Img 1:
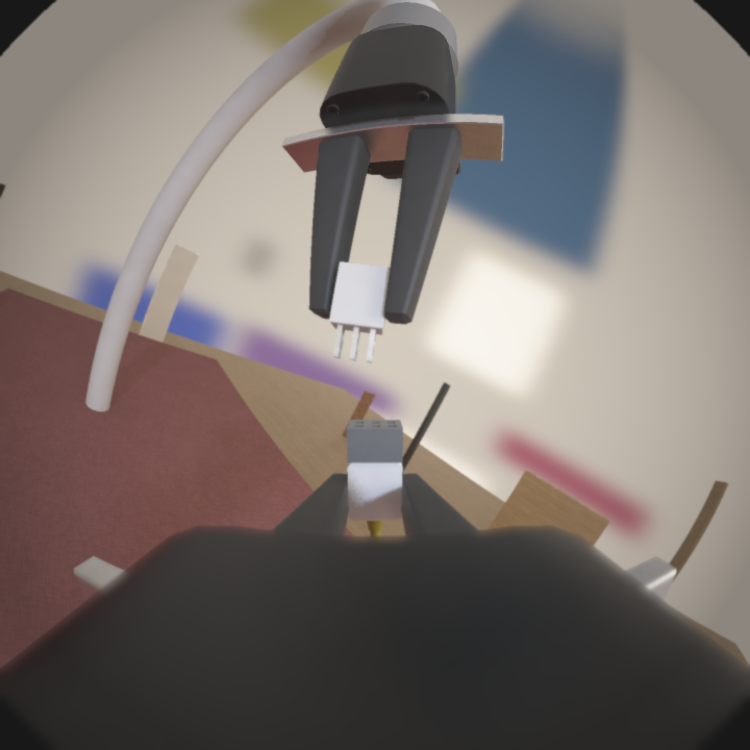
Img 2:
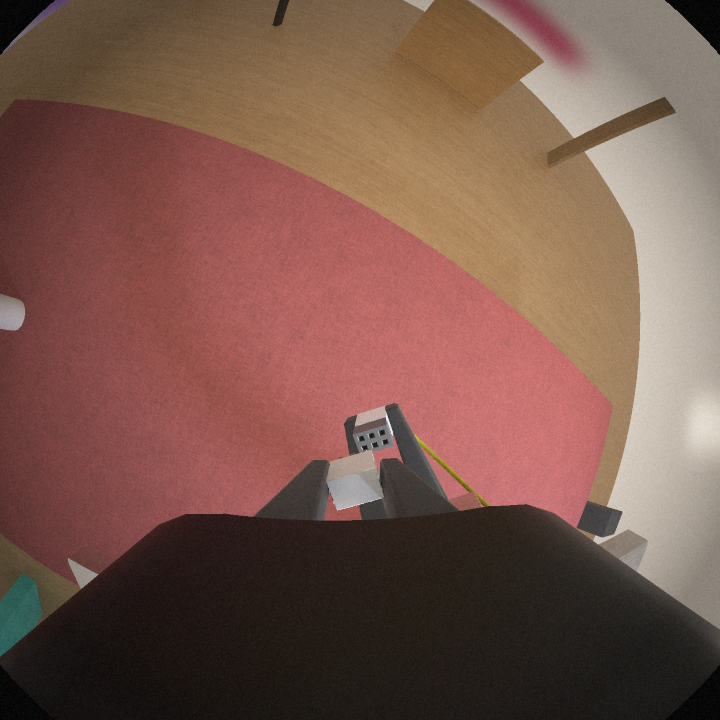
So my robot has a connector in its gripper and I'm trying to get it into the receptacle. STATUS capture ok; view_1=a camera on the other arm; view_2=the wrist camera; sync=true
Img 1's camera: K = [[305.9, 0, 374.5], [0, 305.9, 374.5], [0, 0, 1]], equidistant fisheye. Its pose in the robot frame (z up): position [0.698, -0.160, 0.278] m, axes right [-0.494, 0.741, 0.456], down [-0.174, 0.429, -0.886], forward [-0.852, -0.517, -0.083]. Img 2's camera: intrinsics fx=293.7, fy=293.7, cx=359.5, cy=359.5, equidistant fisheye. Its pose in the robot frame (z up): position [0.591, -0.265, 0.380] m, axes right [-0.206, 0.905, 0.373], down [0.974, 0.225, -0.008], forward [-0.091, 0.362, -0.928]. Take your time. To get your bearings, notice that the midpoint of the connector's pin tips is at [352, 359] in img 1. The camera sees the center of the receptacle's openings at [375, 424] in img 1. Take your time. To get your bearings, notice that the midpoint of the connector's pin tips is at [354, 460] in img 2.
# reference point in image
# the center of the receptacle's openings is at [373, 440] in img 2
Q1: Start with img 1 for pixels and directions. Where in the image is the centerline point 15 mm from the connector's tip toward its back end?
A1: [359, 312]

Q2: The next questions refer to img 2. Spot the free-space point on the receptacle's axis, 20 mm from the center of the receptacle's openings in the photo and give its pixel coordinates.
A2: [371, 460]

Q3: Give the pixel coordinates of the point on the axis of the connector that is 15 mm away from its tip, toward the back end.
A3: [355, 473]

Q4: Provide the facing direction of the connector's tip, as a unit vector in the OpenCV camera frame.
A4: [-0.03, 0.02, 1.00]

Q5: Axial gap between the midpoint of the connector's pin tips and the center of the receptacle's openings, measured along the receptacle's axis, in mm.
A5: 19.9 mm

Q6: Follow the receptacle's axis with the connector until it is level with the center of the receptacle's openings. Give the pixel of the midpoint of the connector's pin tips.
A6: [358, 441]

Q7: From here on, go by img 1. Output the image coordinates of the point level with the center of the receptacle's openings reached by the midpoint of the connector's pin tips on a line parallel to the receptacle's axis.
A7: [353, 422]

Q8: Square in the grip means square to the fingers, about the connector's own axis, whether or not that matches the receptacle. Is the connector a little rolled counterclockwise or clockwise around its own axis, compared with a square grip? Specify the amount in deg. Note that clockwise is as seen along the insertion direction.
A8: 16° counterclockwise

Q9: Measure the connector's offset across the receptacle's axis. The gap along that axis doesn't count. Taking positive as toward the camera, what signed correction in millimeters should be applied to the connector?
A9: +2.1 mm

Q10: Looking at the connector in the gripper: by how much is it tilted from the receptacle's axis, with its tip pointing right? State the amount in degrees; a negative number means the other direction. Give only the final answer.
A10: -8

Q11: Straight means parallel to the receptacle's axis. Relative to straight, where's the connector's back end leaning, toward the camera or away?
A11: It's leaning away from the camera.

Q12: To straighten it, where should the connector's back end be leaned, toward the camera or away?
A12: It should be leaned toward the camera.

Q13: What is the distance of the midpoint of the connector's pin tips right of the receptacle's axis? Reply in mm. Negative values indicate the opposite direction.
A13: -6.8

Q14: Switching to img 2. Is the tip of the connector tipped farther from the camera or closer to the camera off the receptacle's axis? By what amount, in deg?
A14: 9° farther
